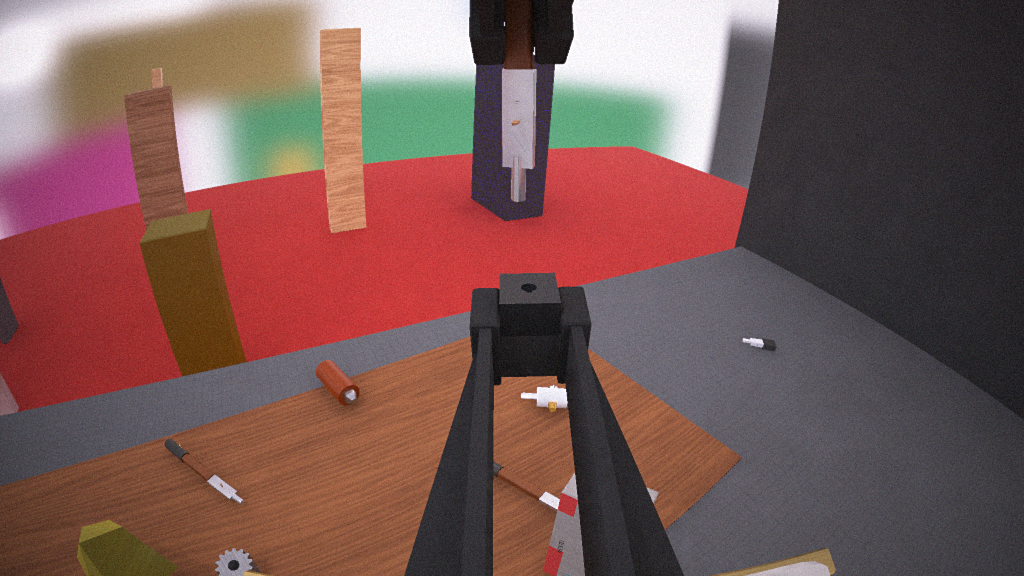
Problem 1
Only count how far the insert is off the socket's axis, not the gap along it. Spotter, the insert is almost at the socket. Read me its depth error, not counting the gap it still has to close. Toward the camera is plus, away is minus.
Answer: -7.0 mm
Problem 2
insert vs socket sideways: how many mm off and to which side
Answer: 2.7 mm, left
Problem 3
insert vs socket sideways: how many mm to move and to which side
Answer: 2.7 mm, right
